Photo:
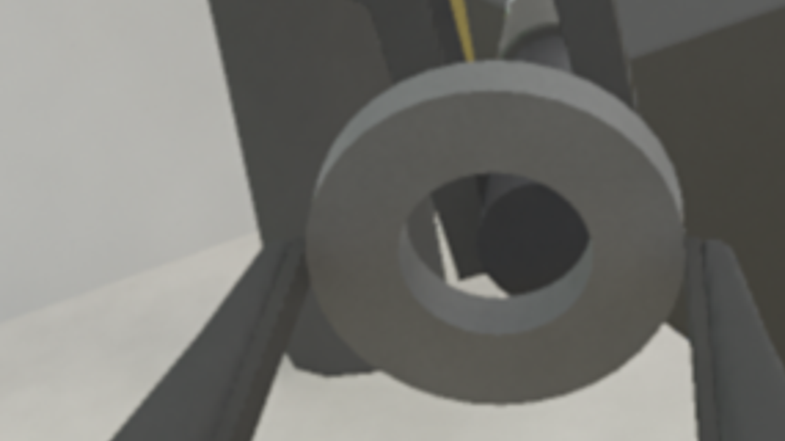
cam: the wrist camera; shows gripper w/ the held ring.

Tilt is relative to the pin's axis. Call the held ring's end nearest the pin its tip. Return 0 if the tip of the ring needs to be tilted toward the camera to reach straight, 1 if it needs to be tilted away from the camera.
1
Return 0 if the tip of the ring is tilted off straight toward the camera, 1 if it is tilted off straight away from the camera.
0
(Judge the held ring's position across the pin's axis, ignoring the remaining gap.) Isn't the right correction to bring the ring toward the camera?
No
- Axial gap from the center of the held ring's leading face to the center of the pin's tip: 0.0122 m
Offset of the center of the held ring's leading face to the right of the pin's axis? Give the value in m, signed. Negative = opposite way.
-0.0048
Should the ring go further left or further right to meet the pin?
right
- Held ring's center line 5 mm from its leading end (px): [496, 249]
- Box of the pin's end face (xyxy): [477, 182, 604, 304]
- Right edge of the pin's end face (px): [604, 250]
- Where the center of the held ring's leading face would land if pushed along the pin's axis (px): [506, 178]
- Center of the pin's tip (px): [540, 243]
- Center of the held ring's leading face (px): [499, 219]
